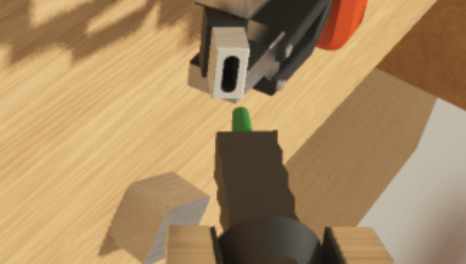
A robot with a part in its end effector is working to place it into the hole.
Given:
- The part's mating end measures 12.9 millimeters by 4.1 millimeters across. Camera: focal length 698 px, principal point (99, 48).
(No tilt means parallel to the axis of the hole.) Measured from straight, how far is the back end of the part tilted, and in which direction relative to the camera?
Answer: 2°, away from the camera
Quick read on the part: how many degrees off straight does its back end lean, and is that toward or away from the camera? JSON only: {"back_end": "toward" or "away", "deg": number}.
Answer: {"back_end": "away", "deg": 2}
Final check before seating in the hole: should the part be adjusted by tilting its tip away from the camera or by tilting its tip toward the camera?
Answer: It should be adjusted by tilting its tip 2° away from the camera.
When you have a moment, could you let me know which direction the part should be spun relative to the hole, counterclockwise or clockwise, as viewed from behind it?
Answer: Clockwise
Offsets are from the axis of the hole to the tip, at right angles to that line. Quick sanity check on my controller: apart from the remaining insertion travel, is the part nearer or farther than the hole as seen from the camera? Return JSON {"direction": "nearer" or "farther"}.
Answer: {"direction": "nearer"}
